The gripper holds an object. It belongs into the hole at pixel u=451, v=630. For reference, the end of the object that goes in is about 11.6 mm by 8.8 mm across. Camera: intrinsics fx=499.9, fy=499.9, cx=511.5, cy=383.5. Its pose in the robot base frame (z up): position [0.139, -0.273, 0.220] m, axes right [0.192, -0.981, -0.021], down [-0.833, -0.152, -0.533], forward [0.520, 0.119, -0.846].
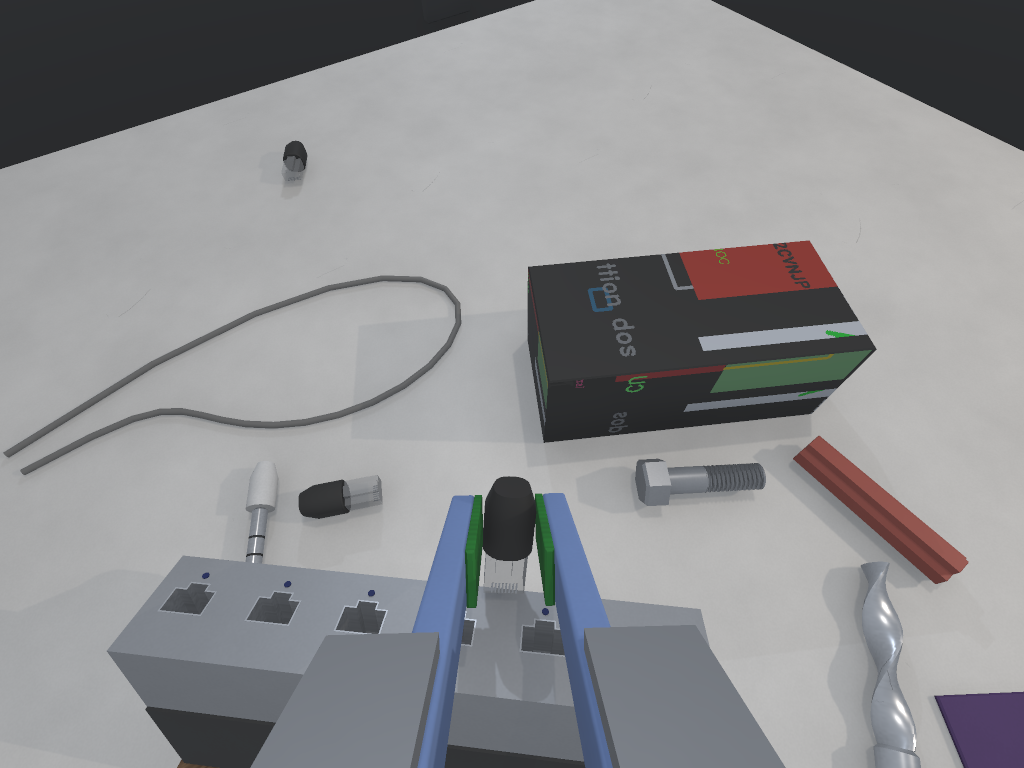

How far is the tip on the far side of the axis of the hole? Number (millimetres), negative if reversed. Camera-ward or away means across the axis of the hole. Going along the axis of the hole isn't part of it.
11
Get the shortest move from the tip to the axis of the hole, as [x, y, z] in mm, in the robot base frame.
[-13.1, 11.7, 5.8]
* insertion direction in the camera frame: [-0.02, 0.85, 0.53]
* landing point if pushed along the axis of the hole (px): (503, 592)
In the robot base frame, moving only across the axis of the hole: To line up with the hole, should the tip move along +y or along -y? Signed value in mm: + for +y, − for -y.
12
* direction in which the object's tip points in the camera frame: [-0.08, 0.93, 0.37]
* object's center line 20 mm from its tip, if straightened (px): (504, 539)
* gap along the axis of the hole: 3 mm
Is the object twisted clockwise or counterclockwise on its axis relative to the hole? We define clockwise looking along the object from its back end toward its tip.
counterclockwise
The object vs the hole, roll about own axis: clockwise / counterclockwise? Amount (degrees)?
7° counterclockwise
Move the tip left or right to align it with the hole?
left
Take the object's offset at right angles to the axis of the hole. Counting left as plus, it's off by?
-15 mm
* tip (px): (503, 585)
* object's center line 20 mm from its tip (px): (508, 529)
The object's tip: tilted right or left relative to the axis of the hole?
left
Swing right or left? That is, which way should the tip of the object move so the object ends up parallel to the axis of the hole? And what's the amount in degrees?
4° right
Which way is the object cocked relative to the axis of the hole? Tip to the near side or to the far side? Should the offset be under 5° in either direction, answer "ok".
near side
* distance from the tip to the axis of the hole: 18 mm
